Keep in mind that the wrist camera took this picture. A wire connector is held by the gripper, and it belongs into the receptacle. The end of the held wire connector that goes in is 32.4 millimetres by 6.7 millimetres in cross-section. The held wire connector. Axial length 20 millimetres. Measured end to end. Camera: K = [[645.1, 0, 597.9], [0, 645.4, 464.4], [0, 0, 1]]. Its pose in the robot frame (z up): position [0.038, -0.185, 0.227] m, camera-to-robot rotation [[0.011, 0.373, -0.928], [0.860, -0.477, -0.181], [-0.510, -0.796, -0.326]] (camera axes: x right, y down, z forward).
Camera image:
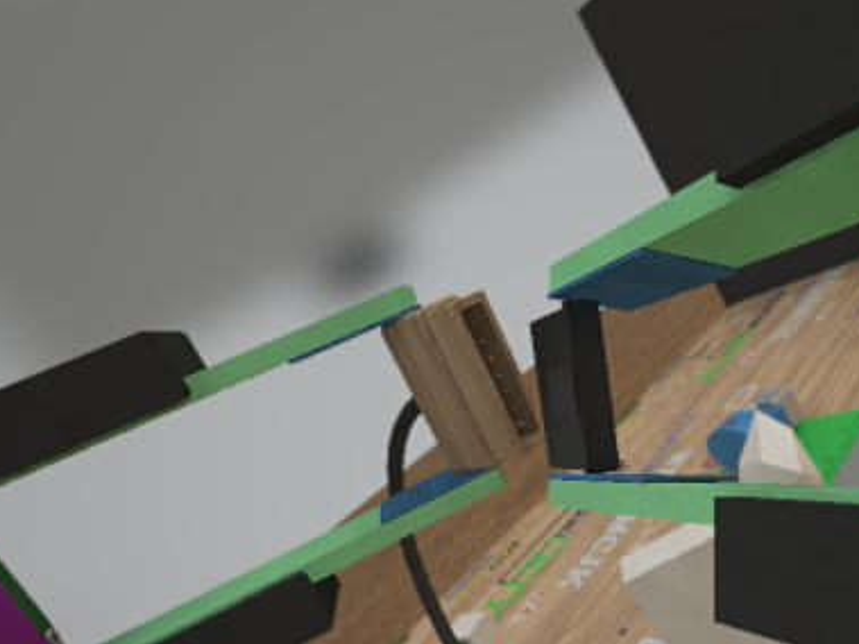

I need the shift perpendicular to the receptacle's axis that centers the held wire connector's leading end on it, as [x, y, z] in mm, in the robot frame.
[0.4, 0.6, 7.8]

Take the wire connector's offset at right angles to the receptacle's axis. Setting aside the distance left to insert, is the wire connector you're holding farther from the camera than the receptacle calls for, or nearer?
Farther

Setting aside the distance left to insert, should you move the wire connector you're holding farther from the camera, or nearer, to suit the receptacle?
Nearer

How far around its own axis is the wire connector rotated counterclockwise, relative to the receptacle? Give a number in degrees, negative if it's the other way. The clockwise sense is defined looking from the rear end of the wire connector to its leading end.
-20

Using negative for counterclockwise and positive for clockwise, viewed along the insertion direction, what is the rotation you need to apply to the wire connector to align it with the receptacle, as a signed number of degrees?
-20°

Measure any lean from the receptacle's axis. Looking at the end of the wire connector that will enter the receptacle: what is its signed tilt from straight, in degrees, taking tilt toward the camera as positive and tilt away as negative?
-24°

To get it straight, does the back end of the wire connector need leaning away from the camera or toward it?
Away from the camera

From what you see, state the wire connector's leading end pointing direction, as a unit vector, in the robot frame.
[-0.84, -0.54, -0.03]

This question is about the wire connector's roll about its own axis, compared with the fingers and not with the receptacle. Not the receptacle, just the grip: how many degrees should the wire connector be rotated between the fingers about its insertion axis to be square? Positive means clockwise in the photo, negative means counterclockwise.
10°

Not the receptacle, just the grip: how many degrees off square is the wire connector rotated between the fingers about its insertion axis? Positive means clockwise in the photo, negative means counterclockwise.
-10°

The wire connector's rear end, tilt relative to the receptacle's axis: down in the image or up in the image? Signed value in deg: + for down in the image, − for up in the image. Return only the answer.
1

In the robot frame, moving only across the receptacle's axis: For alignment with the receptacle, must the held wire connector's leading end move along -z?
No

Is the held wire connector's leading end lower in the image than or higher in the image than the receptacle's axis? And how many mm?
7 mm lower

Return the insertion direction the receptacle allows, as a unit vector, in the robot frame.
[-0.57, -0.82, 0.09]

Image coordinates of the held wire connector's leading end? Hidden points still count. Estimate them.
[552, 394]

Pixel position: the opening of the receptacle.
[502, 373]

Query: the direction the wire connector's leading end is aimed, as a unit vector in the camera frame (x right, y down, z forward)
[-0.46, -0.03, 0.89]

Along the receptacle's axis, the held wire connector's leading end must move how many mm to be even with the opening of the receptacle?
11 mm

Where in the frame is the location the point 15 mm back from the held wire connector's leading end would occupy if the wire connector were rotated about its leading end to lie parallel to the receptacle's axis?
[604, 381]

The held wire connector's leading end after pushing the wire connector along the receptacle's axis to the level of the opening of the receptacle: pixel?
[519, 402]
